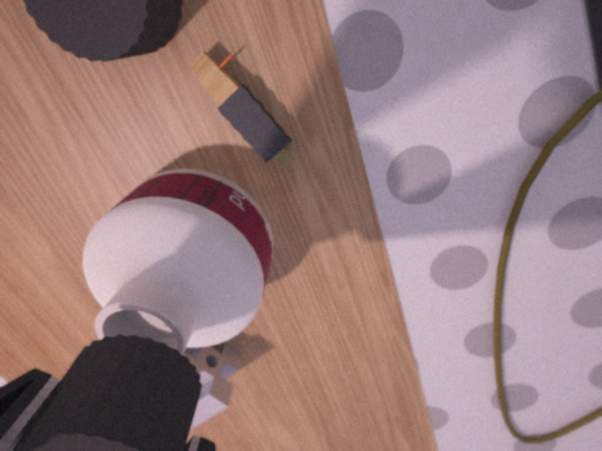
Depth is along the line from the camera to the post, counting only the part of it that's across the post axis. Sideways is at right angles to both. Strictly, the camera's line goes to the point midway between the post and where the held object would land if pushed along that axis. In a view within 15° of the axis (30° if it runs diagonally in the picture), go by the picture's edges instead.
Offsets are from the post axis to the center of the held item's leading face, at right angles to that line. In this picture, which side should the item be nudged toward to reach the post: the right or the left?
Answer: It should be nudged toward the left.
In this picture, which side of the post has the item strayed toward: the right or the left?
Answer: It has strayed toward the right.
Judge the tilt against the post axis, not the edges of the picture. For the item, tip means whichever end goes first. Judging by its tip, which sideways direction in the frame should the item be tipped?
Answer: Right
